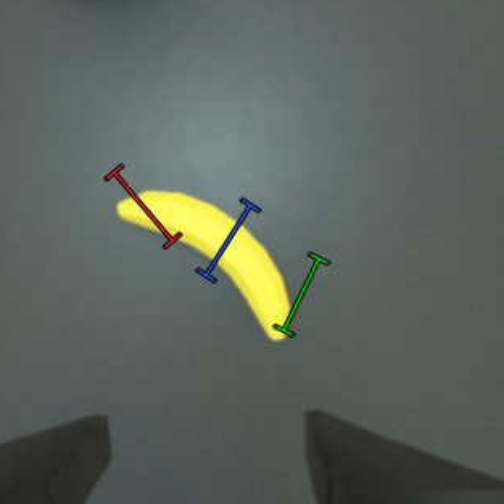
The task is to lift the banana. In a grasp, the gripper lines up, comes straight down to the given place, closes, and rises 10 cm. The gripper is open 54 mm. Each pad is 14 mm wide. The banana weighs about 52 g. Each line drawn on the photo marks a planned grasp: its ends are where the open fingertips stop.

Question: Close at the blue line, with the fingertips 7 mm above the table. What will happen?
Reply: It's held firmly, and lifts cleanly.
